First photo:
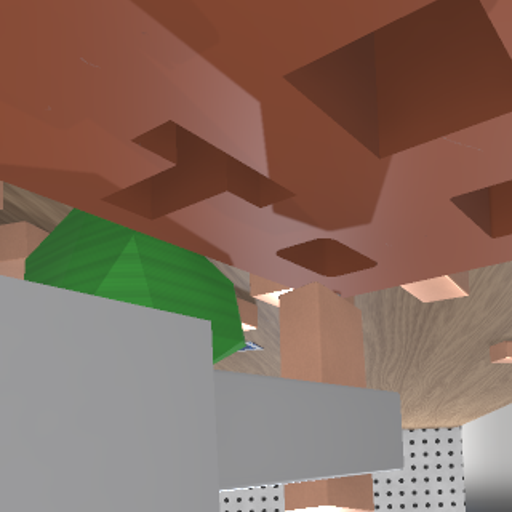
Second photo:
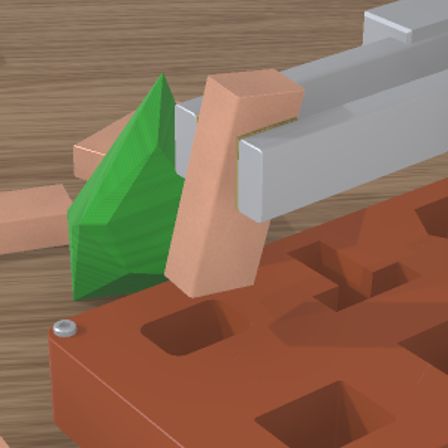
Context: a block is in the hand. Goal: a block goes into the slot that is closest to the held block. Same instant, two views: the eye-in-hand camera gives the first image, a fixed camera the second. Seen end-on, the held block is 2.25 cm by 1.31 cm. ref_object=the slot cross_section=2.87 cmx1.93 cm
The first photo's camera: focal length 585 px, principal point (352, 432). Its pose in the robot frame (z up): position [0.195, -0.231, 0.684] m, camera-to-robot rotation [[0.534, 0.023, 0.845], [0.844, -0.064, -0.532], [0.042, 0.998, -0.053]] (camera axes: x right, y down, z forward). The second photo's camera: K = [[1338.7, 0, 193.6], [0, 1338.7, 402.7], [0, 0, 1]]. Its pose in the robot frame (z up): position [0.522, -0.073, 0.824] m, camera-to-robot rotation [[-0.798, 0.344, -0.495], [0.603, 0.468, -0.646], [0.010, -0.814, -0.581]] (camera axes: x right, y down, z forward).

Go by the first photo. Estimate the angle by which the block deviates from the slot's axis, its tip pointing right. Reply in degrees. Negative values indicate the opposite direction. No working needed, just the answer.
-0.5
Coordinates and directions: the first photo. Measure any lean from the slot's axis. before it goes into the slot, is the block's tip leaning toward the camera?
no
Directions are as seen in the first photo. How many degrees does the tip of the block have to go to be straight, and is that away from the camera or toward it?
11.0°, toward the camera
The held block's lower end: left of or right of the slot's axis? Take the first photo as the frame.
Left
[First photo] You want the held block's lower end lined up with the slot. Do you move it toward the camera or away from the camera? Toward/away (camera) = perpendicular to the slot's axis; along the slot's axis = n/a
Away
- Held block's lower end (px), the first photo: (321, 303)
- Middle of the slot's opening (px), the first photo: (328, 259)
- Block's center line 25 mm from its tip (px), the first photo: (325, 389)
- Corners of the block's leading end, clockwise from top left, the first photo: (276, 295), (316, 280), (362, 310), (325, 323)
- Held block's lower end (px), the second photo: (209, 279)
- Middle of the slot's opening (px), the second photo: (196, 326)
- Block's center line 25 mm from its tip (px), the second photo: (228, 198)
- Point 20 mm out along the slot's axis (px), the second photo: (197, 263)
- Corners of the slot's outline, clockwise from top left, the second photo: (133, 328), (215, 296), (258, 325), (175, 359)
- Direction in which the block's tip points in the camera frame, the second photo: [-0.20, 0.80, 0.57]
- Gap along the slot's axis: 13.6 mm
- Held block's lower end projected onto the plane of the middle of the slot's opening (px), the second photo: (208, 322)
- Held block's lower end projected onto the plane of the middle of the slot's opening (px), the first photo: (319, 255)
